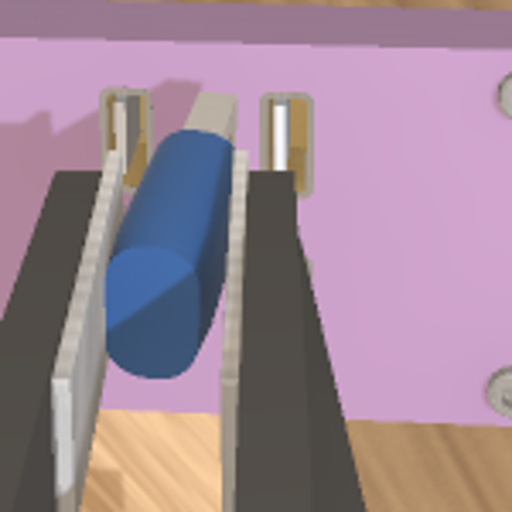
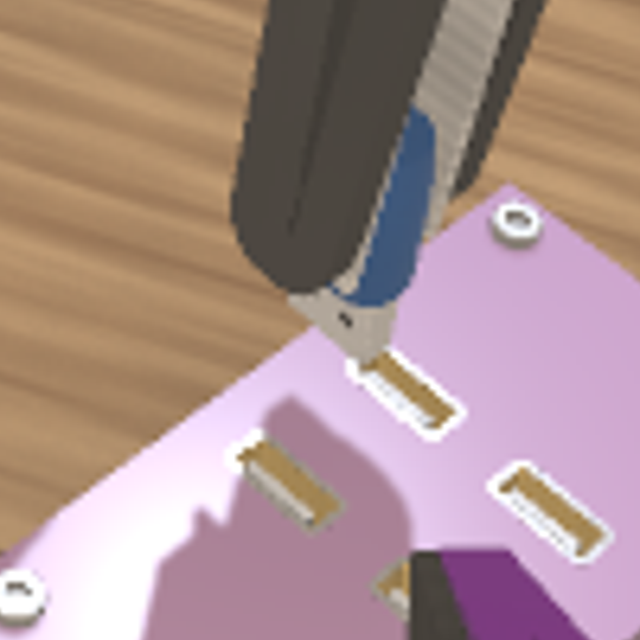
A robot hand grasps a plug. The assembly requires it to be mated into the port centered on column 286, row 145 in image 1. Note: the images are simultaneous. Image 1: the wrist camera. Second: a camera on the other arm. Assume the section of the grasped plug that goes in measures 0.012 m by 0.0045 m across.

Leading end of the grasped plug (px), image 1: (216, 140)
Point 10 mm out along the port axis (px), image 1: (282, 185)
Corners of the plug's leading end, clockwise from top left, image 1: (198, 90), (238, 93), (234, 191), (195, 187)
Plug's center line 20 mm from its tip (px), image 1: (182, 230)
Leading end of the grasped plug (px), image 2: (337, 324)
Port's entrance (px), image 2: (405, 389)
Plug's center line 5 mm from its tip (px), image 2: (342, 297)
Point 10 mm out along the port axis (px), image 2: (420, 336)
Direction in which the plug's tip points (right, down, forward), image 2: [-0.02, 0.62, 0.78]
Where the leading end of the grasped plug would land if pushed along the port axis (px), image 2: (322, 389)
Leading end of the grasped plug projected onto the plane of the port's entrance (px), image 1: (226, 96)
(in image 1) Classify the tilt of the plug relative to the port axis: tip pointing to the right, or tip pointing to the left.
Right
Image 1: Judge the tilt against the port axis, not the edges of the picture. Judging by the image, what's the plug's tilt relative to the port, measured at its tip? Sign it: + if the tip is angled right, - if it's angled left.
3.8°
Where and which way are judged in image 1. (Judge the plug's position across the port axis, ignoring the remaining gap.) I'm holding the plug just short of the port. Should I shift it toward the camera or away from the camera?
I should shift it away from the camera.
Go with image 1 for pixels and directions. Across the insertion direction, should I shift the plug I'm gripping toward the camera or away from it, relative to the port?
I should shift it away from the camera.
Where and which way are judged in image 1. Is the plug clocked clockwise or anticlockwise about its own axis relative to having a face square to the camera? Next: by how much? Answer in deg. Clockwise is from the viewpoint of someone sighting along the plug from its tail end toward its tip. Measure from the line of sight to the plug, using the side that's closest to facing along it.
17.2 degrees anticlockwise
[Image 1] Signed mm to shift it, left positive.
-8.3 mm
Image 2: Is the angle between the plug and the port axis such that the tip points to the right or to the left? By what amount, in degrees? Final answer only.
2.1 degrees right
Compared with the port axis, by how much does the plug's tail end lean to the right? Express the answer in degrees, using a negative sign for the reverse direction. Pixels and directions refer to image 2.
-2.1
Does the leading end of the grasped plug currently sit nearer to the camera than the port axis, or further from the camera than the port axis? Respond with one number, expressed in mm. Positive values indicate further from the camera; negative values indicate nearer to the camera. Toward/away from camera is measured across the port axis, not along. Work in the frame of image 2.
-3.1
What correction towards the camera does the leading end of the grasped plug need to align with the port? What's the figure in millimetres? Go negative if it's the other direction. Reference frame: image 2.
-3.1
